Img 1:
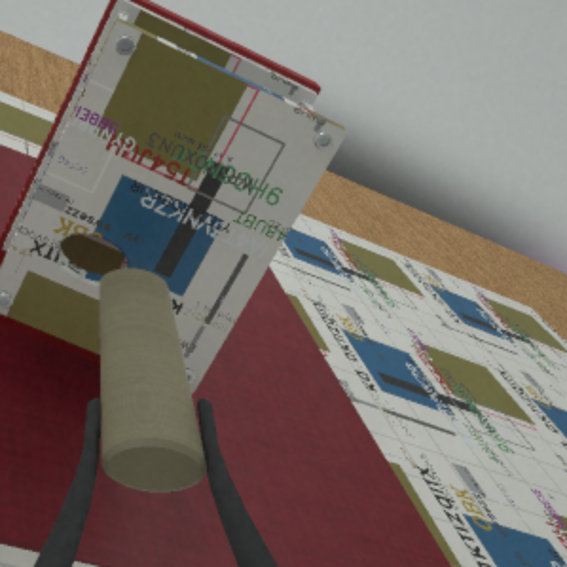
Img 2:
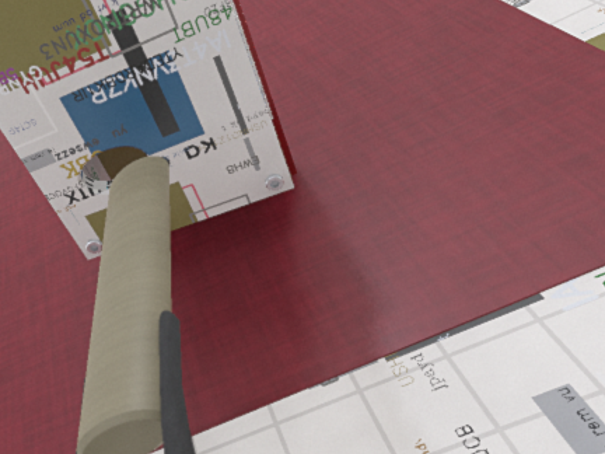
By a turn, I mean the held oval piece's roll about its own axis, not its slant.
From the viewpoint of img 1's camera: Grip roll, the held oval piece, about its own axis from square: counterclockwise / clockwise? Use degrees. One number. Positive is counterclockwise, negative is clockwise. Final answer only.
-8
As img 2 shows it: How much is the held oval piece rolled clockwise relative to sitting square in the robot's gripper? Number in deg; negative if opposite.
+8
